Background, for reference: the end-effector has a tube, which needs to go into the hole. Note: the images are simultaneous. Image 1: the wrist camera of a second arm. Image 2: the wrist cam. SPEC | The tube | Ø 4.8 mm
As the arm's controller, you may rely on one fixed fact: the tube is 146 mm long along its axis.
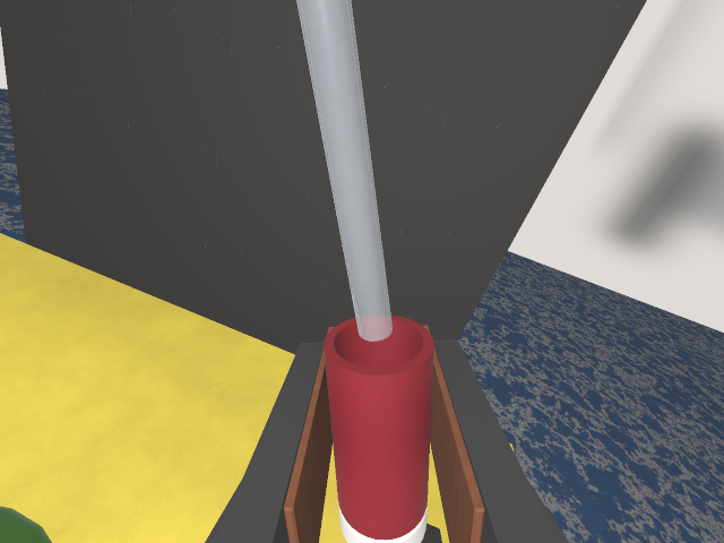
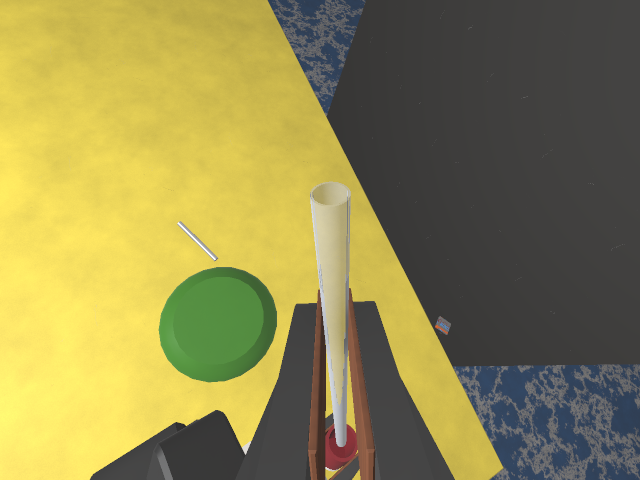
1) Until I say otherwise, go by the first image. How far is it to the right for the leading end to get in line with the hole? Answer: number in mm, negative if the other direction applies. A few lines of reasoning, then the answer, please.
Leading end at (375, 330), hole at (378, 340)
Gap along the axis ≈ 2.1 mm
Pushed straight in, it lands at (375, 343)
Its miss has a component of 2.6 px to the left
Scale that way ≈ 6.95 px/mm
Offset = 2.6 / 6.95 = 0.4 mm
Answer: +0.4
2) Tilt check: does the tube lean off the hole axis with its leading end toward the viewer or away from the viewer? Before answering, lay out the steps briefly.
If it were straight, the tube would be seen about 59° from end-on
It's seen about 52° from end-on
Its rear end leans 59 - 52 = 7° toward the viewer, so its leading end points away from the viewer
Answer: Away
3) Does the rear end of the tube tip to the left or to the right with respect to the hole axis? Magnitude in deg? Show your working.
Leading end at (375, 330)
30 mm back along its center line: (337, 89)
If it were straight, that would be at (368, 89)
The difference has a component of 28.8 px to the left
At about 9.58 px/mm, that's 28.8 / 9.58 = 3.0 mm
Its rear end leans asin(3.0 / 30) = 6° that way, so its leading end points to the right
Answer: 6° left
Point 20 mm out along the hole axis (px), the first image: (374, 200)
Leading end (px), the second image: (341, 441)
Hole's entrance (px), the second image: (342, 441)
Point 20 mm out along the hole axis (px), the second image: (349, 432)
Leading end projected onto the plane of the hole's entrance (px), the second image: (340, 441)
